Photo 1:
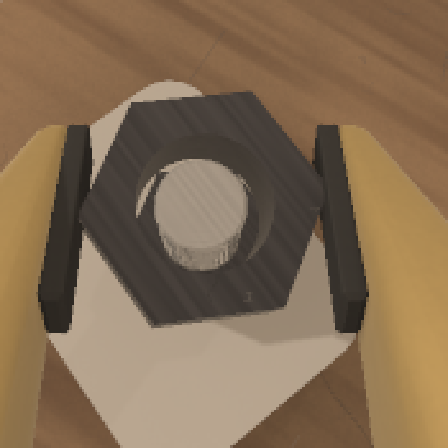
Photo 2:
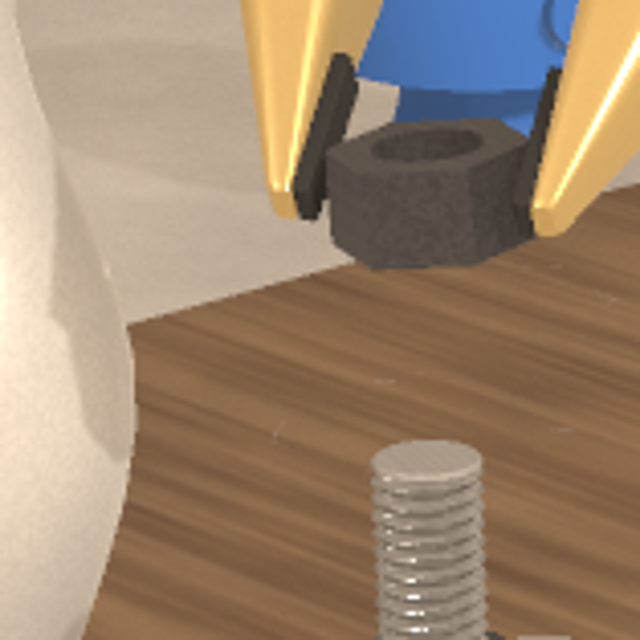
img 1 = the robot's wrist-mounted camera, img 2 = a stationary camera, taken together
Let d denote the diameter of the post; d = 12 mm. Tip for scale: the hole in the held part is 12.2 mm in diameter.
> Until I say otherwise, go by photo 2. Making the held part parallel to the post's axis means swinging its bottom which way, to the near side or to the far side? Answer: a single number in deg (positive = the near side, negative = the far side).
-1

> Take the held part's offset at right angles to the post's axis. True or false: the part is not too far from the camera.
False

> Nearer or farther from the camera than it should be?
farther

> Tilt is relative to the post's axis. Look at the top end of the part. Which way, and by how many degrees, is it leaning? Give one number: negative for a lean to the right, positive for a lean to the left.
+4°

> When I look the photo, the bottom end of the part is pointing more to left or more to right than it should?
right
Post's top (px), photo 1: (200, 204)
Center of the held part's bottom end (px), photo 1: (197, 219)
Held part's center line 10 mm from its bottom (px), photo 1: (205, 202)
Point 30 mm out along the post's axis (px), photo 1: (199, 148)
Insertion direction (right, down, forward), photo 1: [0.00, 0.33, 0.94]
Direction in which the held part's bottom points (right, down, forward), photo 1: [-0.07, 0.33, 0.94]
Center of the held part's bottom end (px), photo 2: (437, 241)
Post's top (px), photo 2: (427, 457)
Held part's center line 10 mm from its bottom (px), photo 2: (427, 147)
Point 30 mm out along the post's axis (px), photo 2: (418, 177)
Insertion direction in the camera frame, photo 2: [0.01, 0.89, 0.45]
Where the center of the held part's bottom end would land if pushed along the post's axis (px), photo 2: (443, 441)
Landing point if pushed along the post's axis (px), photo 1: (198, 246)

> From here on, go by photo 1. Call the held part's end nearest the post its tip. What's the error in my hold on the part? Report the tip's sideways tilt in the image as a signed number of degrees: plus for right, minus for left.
-4°

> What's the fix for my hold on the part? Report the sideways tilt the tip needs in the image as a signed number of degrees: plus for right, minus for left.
4°

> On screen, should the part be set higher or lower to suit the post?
higher
